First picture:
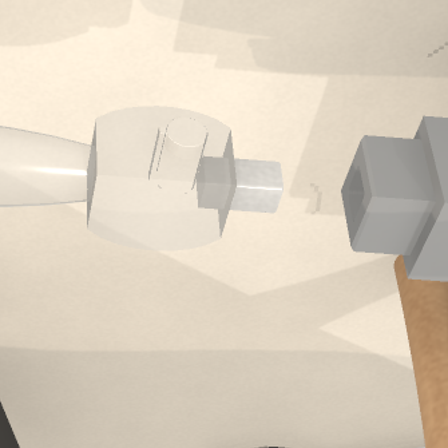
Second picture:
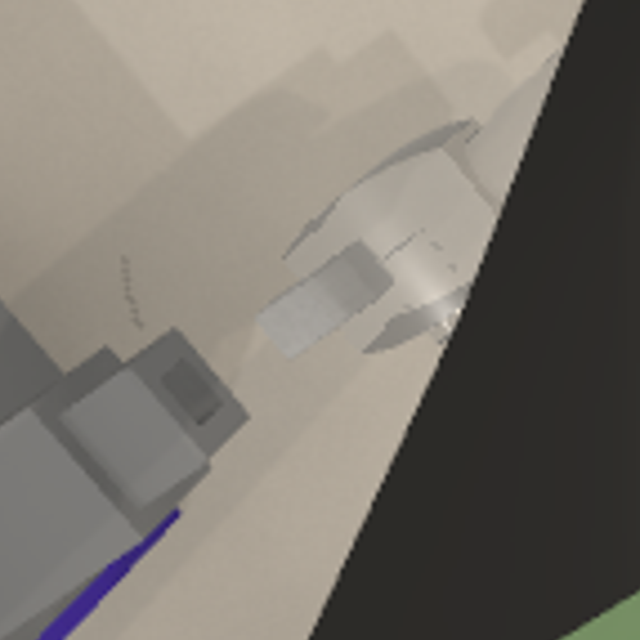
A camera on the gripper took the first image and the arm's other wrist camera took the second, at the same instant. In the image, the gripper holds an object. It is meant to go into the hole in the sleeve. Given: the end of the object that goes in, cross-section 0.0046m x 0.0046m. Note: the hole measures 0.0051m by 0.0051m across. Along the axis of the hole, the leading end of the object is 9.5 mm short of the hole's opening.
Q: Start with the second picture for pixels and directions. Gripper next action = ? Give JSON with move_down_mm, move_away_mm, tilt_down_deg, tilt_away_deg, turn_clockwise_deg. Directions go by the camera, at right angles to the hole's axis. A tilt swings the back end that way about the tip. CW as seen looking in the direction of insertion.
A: {"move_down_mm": 0.0, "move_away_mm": 0.0, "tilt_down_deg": 0, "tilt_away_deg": 0, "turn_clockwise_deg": 0}
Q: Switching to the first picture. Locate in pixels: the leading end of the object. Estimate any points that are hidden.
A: (277, 187)
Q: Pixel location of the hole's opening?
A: (355, 193)
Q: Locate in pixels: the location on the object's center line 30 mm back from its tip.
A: (27, 169)
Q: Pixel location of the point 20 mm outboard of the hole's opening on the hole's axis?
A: (190, 181)
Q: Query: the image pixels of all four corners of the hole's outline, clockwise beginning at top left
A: (358, 163), (364, 195), (353, 223), (347, 191)
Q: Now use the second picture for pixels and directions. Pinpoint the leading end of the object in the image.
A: (280, 330)
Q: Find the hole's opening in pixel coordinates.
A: (192, 391)
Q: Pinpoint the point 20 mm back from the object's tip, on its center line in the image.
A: (472, 196)
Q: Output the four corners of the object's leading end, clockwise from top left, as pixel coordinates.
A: (251, 317), (273, 298), (308, 342), (288, 362)
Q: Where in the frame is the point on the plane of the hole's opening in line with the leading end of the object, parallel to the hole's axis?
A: (192, 392)
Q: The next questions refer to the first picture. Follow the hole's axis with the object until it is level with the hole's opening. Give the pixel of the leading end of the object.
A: (356, 193)
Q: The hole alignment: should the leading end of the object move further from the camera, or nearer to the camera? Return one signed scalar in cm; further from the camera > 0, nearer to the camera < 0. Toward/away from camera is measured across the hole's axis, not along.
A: 0.00
